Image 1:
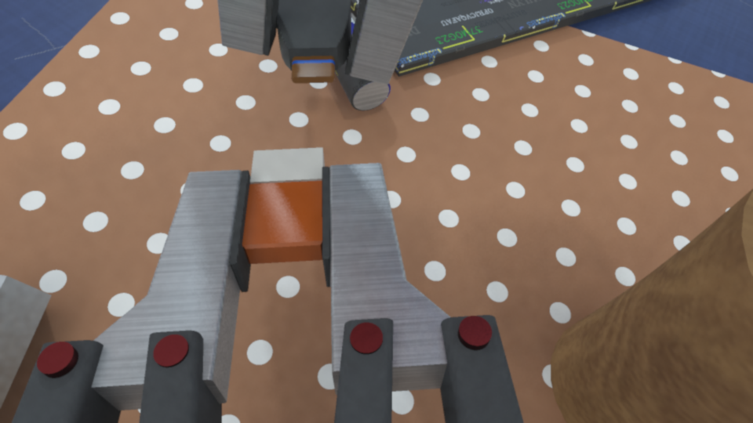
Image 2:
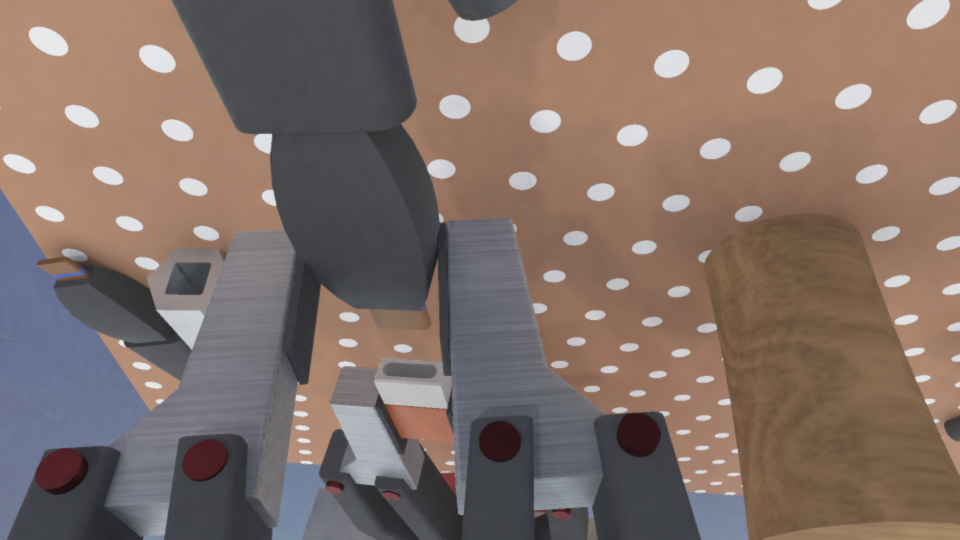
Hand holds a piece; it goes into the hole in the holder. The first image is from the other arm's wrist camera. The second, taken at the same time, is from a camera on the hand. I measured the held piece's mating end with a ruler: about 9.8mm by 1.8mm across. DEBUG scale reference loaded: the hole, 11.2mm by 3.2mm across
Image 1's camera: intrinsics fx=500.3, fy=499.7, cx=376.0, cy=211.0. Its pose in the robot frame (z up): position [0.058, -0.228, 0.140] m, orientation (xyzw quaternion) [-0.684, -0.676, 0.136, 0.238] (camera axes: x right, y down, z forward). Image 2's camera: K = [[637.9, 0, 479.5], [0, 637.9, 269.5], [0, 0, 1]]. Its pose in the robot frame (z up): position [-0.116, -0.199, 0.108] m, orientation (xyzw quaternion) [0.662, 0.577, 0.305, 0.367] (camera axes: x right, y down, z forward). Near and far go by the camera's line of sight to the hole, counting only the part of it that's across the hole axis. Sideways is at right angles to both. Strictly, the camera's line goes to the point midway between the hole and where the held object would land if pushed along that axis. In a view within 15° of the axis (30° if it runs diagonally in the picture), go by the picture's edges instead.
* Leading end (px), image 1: [313, 79]
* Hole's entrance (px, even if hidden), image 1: [290, 157]
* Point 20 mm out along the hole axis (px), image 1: [293, 96]
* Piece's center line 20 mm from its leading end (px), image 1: [314, 31]
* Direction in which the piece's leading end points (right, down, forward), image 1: [0.06, 0.77, -0.64]
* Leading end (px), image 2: [403, 324]
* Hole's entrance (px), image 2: [409, 370]
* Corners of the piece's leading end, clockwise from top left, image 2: [379, 319], [431, 321], [429, 330], [376, 328]
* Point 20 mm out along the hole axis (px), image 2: [384, 306]
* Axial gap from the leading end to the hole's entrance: 20 mm
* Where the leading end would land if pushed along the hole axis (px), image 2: [428, 390]
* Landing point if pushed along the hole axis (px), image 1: [311, 141]
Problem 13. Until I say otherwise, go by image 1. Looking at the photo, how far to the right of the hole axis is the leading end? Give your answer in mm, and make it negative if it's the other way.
4
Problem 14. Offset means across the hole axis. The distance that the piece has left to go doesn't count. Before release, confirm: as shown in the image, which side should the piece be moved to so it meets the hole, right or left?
Left
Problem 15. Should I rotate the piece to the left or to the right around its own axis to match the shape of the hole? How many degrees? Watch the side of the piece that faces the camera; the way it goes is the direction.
1° left
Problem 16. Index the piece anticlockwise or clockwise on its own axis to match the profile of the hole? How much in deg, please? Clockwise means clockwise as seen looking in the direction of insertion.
1° clockwise
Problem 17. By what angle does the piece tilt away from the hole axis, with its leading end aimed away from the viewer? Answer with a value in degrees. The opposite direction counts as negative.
0
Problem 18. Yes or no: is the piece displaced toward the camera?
Yes
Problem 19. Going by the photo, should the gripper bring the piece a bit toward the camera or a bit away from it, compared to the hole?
A bit away from the camera, 5 mm.
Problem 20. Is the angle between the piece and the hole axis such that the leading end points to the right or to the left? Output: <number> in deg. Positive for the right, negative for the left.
0
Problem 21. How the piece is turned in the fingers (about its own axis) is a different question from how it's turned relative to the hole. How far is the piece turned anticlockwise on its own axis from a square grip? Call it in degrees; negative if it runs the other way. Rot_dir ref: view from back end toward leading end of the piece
-12
